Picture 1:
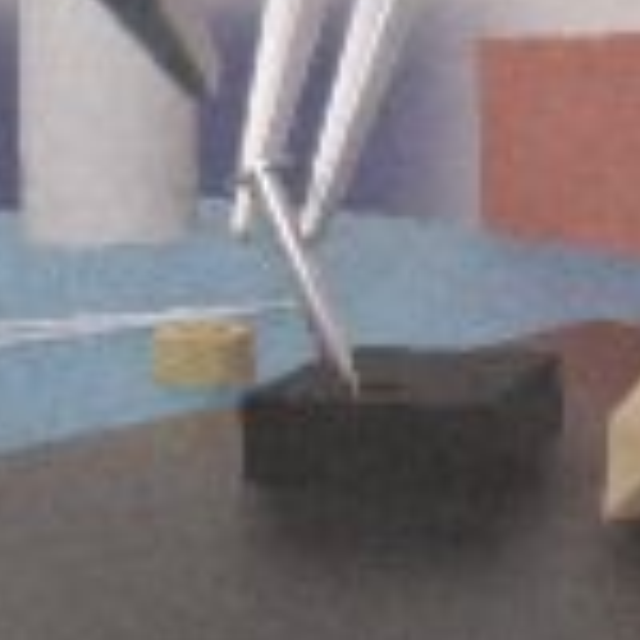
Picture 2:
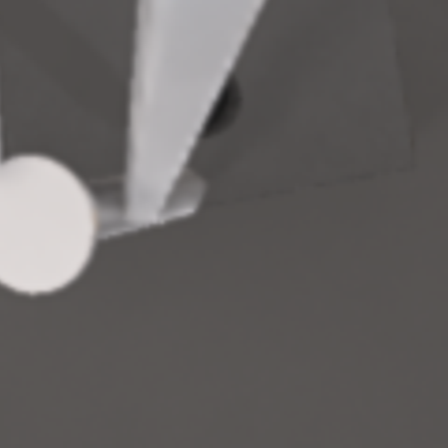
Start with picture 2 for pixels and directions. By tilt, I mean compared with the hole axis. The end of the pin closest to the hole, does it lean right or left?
It leans right.
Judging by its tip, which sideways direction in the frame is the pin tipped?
Right
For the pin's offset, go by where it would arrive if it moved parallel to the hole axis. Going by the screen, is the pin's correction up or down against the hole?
The correction is up on the screen.
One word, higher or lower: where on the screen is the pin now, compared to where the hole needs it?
lower
